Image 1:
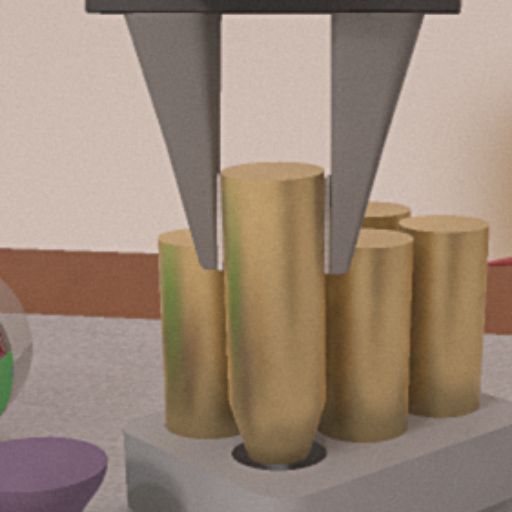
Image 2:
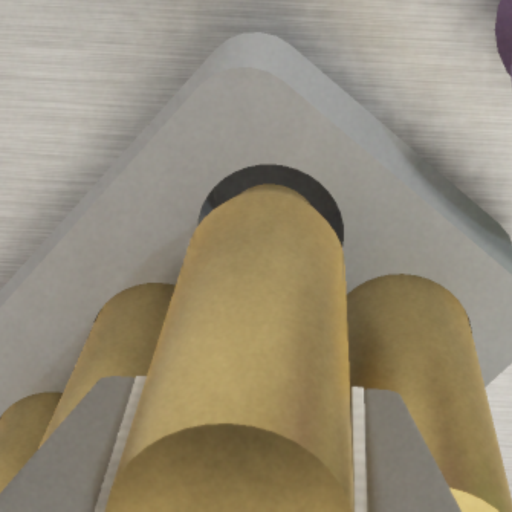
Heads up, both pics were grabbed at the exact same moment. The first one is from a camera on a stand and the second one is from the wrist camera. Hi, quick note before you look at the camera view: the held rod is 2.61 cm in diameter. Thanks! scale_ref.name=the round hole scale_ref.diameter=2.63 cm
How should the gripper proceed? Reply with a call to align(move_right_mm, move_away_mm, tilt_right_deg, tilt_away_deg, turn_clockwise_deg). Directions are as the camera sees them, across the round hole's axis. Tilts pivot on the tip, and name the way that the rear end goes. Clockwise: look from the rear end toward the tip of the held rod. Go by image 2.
align(0.1, 1.0, 0, 2, 0)
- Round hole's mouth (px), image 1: [279, 452]
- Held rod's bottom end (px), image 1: [278, 452]
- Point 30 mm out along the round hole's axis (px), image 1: [278, 347]
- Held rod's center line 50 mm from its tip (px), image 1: [274, 274]
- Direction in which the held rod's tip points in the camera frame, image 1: [0.02, 0.92, 0.39]
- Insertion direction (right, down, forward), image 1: [0.01, 0.93, 0.36]
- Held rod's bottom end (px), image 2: [270, 228]
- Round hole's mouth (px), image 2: [270, 232]
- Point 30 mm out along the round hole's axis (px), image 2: [257, 321]
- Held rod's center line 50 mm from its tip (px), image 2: [248, 388]
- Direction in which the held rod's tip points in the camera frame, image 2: [0.04, -0.24, 0.97]
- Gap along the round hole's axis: 0 mm
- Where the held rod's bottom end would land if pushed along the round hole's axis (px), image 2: [270, 227]
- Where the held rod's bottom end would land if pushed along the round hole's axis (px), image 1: [278, 454]
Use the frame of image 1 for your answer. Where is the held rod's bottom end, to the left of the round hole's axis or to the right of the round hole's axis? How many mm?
0 mm
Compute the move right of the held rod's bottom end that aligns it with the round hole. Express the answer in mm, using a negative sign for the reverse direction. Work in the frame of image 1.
0
